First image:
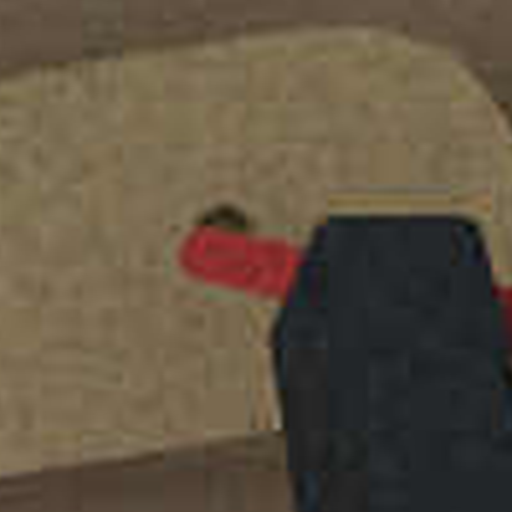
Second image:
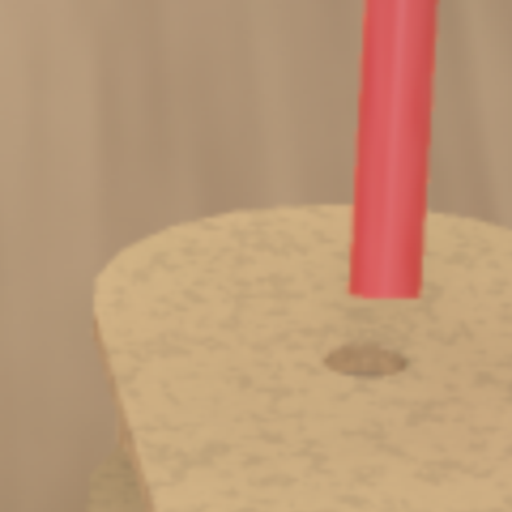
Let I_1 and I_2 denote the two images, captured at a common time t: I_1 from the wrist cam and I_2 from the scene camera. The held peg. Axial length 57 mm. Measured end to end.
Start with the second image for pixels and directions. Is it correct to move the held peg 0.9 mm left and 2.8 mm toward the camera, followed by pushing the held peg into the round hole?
No. That move goes the wrong way. Tilt the held peg's back end 17° toward the camera, pivoting on its leading end. Shift the held peg 0.9 mm left and 2.8 mm away from the camera. Then push it straight in.
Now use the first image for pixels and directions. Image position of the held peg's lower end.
[203, 253]
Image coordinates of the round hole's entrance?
[225, 235]
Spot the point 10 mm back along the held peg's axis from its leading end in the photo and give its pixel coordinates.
[274, 269]
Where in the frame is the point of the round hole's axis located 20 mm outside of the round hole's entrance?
[295, 265]
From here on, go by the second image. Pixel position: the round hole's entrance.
[364, 360]
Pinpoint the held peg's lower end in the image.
[384, 295]
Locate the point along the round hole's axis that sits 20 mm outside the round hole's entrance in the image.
[383, 30]
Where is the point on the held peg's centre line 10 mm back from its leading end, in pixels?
[394, 118]
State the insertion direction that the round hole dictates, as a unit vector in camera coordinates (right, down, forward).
[-0.01, 0.86, 0.50]
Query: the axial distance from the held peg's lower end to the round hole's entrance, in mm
5.2 mm
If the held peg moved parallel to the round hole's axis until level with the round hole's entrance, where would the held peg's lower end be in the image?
[379, 380]
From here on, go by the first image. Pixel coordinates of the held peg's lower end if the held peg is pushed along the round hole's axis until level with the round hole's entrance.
[188, 245]
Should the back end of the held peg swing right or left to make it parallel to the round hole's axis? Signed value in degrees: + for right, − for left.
-17
